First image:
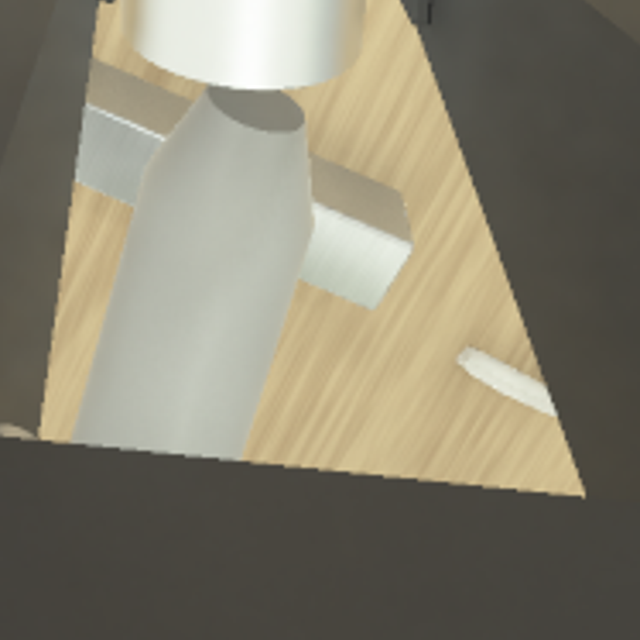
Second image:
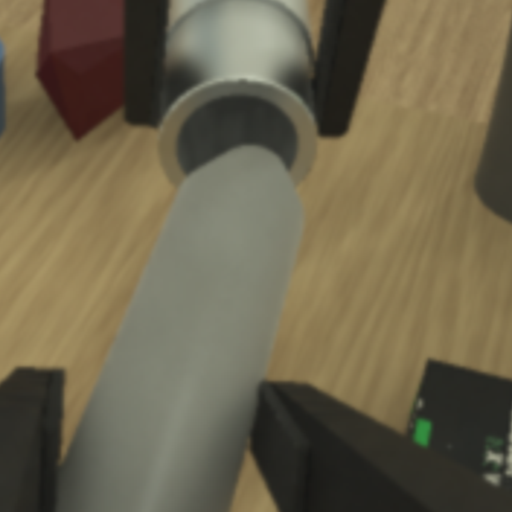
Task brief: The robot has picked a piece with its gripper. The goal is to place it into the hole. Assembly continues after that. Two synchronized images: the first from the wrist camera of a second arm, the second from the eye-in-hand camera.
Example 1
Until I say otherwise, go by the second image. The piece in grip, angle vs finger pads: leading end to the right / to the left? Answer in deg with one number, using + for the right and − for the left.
+15
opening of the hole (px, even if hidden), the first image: [239, 32]
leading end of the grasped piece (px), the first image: [255, 103]
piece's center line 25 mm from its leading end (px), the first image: [210, 258]
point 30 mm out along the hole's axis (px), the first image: [225, 228]
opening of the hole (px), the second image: [236, 147]
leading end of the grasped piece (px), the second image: [251, 175]
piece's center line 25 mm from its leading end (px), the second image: [227, 245]
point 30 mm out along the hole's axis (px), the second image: [237, 230]
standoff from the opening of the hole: 10.4 mm
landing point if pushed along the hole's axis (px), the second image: [250, 148]
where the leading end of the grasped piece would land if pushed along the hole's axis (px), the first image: [261, 33]
